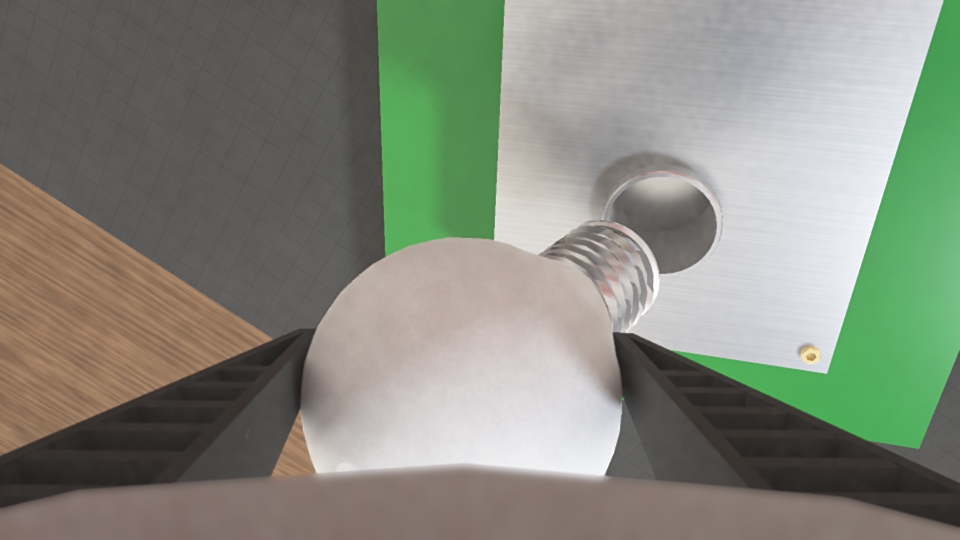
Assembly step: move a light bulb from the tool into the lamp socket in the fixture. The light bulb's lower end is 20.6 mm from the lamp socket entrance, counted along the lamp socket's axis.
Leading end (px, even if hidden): [610, 270]
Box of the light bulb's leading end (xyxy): [565, 222, 657, 316]
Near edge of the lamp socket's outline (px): [667, 177]
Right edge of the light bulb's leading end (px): [657, 284]
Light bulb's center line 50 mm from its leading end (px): [489, 371]
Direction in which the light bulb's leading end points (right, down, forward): [0.57, -0.38, 0.73]
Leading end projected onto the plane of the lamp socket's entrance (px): [616, 232]
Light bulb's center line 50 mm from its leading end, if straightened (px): [587, 403]
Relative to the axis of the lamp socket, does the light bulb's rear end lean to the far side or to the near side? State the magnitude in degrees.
Near side, 2°
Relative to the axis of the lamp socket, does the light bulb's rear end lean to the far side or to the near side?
Near side
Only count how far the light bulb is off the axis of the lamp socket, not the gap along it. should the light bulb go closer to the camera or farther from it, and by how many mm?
closer to the camera, 2.7 mm
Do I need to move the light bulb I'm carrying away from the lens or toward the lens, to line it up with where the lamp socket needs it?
I need to move it toward the lens.
